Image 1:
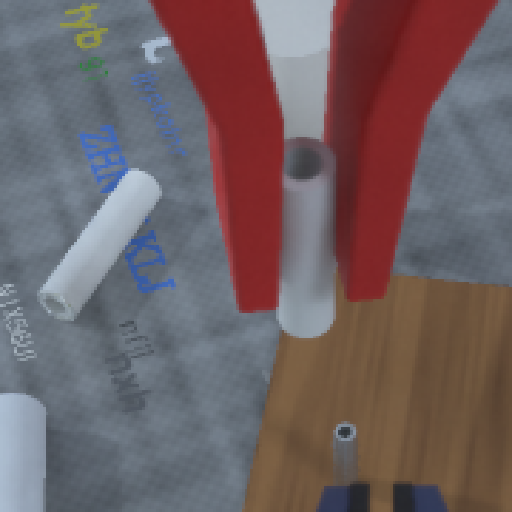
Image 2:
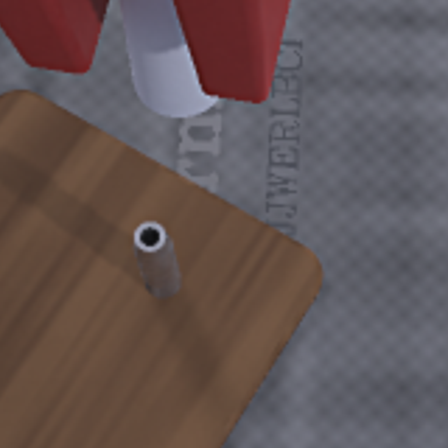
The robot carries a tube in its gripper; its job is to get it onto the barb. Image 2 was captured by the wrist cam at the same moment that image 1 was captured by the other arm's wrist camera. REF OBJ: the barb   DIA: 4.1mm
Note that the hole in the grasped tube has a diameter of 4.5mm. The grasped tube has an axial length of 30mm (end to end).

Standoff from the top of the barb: 32.7 mm
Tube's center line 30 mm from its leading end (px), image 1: (302, 165)
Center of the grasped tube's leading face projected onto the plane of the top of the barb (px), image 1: (314, 452)
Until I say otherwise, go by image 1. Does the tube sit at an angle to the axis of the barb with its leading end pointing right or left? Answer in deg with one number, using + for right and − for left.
-1
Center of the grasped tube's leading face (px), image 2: (179, 80)
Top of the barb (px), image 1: (345, 431)
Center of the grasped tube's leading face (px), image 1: (305, 315)
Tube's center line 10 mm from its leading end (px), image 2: (171, 8)
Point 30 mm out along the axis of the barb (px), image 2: (112, 112)
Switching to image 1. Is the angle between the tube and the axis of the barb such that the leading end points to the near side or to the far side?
Far side
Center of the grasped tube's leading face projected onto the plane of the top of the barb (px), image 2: (205, 221)
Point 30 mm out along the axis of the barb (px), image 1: (341, 305)
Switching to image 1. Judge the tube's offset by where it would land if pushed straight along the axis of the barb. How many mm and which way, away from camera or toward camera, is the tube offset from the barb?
3.5 mm toward the camera.
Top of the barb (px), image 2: (150, 236)
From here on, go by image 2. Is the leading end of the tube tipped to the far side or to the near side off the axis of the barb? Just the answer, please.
Near side
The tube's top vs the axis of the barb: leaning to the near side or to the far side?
Far side
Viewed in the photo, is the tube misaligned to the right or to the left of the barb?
Right
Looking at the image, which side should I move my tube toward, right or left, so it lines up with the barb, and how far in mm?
Left, 5.8 mm
